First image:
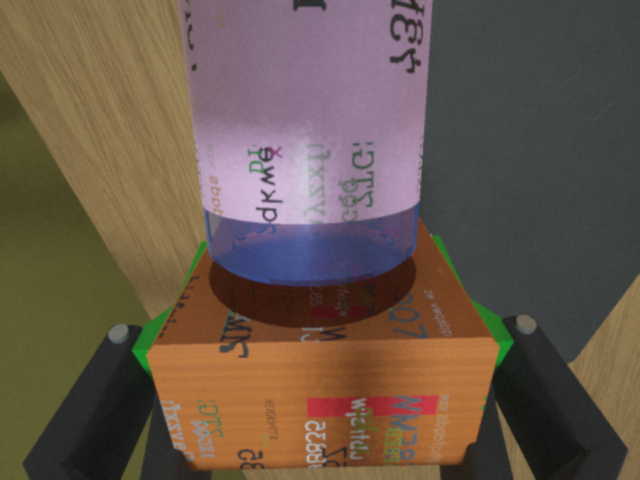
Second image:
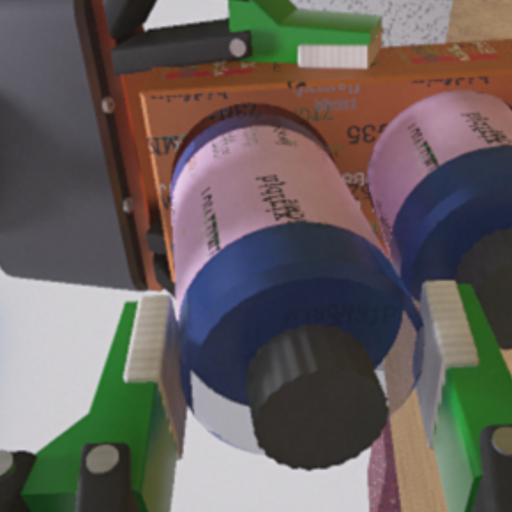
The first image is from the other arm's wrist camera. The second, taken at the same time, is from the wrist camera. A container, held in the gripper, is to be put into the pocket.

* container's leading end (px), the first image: (312, 246)
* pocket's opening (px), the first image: (312, 261)
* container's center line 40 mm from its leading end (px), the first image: (307, 49)
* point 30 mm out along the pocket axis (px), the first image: (308, 128)
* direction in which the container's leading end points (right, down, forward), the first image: [0.02, 0.95, 0.32]
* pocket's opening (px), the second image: (254, 185)
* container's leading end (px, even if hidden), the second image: (253, 192)
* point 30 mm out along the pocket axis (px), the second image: (252, 236)
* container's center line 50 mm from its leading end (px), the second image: (282, 288)
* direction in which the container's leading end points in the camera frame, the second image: [-0.16, -0.55, 0.82]
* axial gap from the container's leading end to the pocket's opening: 4.1 mm
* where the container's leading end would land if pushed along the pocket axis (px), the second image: (254, 185)
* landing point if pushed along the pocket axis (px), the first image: (313, 262)
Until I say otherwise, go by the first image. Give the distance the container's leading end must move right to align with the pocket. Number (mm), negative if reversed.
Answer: -0.2
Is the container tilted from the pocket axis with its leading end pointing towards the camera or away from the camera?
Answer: towards
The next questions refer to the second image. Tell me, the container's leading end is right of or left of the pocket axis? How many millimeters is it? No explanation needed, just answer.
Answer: left, 0.1 mm
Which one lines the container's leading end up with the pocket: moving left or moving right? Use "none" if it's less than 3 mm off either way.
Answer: none
